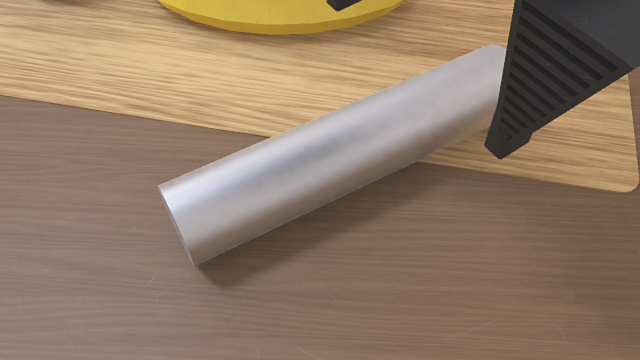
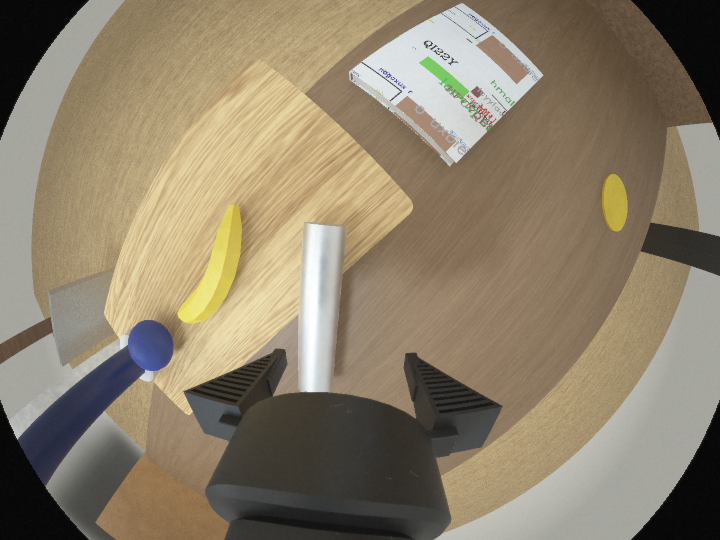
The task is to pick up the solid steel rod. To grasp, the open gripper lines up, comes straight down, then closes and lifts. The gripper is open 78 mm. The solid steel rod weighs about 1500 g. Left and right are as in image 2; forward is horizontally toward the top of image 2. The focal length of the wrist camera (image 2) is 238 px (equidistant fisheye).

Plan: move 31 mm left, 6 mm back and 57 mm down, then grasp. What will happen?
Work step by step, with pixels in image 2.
Open fingertips: (273, 325) and (358, 329)
Their height above the table: 35 mm
Way in: clear.
The fingers overlap it by 3 mm from their tips.
They meet a corner or a slope.
That's too steep for friction to hold.
Answer: It slips out of the fingers as they lift.

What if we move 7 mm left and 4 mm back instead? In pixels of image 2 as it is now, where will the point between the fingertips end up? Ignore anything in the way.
(333, 365)

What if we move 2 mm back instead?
(344, 363)
